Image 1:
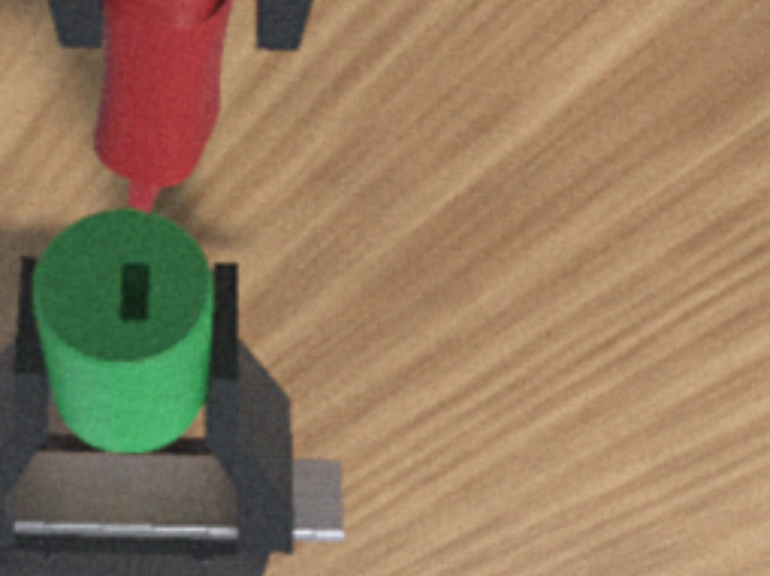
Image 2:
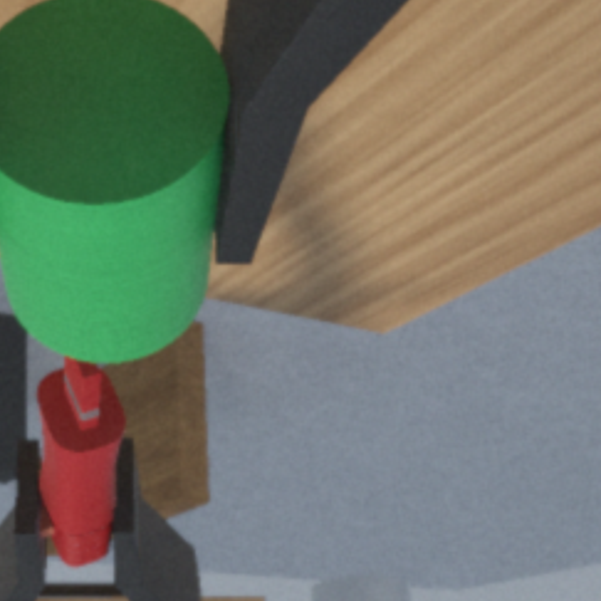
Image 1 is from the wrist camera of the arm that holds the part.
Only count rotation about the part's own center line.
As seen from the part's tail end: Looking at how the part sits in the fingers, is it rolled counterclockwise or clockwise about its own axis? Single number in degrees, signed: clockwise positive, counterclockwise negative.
+21
